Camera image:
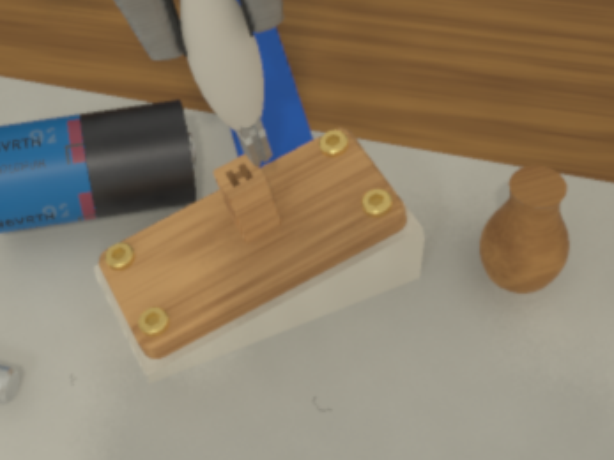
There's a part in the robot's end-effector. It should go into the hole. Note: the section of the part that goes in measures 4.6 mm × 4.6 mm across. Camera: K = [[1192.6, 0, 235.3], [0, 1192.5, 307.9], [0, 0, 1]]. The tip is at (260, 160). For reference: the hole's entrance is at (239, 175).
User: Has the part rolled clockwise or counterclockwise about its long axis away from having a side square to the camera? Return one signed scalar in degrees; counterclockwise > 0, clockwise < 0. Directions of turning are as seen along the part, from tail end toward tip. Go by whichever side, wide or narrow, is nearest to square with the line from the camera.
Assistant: 15
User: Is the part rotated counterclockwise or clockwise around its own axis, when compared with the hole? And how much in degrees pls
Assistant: Counterclockwise, 4°
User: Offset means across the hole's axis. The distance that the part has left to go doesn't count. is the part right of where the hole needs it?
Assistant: yes
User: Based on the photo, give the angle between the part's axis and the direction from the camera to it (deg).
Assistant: 41°
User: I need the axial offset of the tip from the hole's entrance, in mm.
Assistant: 2.2 mm
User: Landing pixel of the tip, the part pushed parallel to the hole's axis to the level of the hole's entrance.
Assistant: (262, 166)
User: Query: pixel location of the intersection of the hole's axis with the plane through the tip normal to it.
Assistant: (236, 169)
